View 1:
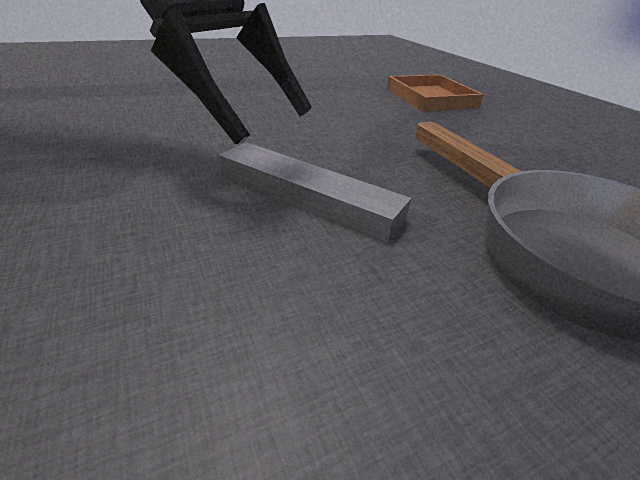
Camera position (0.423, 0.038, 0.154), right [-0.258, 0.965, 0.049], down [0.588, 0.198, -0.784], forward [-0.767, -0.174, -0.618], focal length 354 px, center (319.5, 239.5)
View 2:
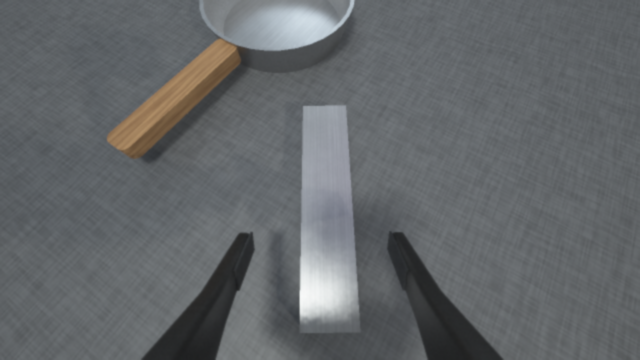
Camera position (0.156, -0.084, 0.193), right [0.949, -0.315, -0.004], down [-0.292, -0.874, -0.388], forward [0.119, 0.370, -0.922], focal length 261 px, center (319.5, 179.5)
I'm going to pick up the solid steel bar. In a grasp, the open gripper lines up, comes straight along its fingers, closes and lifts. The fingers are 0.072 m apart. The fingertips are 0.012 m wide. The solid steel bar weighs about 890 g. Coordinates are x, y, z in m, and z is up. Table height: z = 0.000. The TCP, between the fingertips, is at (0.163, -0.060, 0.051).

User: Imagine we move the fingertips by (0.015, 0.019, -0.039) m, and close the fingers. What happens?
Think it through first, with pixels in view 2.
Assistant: Open fingertips: (281, 217) and (383, 217)
Their height above the table: 0.013 m
Way in: clear.
The fingers overlap it by 0.016 m from their tips.
Width at the pads: 0.035 m
Once gripped, the pads press on it head-on.
Weight: about 890 g
Center of mass: (326, 204)
The pads can hold that.
Answer: It's held firmly, and lifts cleanly.

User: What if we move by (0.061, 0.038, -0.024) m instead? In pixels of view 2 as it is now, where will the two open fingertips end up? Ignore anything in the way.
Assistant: (334, 166) and (436, 165)

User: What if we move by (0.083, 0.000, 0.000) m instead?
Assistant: (395, 194) and (520, 193)

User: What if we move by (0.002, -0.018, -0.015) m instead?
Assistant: (270, 275) and (397, 274)

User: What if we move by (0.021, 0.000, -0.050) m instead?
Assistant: (298, 243) and (398, 243)
